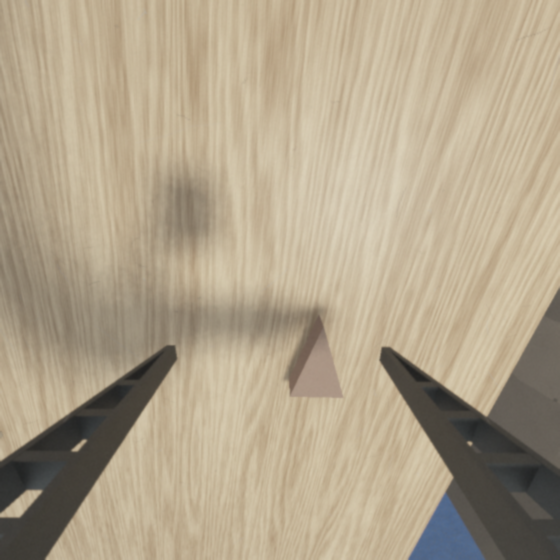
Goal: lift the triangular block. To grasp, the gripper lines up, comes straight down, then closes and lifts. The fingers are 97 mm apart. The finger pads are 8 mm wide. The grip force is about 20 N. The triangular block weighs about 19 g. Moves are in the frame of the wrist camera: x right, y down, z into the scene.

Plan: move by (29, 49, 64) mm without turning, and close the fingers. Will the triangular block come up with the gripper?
Yes.

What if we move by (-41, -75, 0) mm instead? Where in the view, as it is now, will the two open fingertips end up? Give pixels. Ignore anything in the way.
(89, 195) and (293, 197)

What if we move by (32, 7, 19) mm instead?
(249, 352) and (420, 353)

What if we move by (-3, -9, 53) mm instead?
(207, 314) and (342, 315)
